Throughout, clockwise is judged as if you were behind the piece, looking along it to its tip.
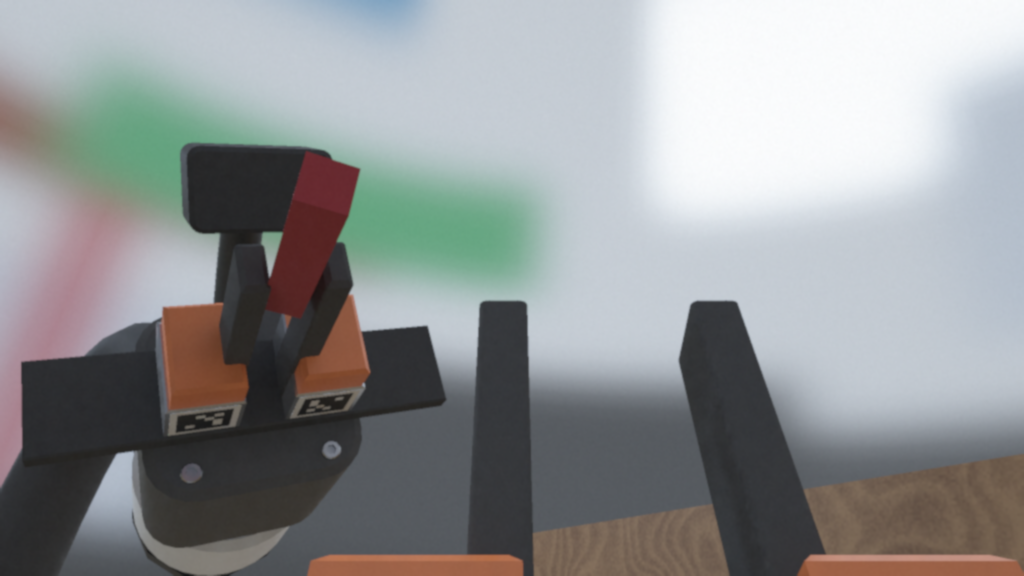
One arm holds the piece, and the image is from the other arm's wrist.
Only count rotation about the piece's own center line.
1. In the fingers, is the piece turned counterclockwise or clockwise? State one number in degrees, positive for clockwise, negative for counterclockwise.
-21
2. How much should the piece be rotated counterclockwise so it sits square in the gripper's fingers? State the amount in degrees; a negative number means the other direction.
-21
